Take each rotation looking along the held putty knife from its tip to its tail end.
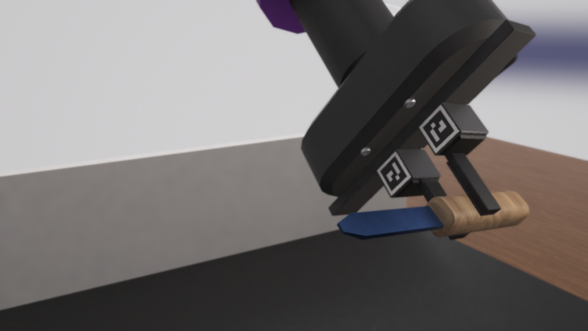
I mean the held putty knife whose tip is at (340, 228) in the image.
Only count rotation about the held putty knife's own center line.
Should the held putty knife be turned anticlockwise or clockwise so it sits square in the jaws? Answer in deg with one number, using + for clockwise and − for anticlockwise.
7.6
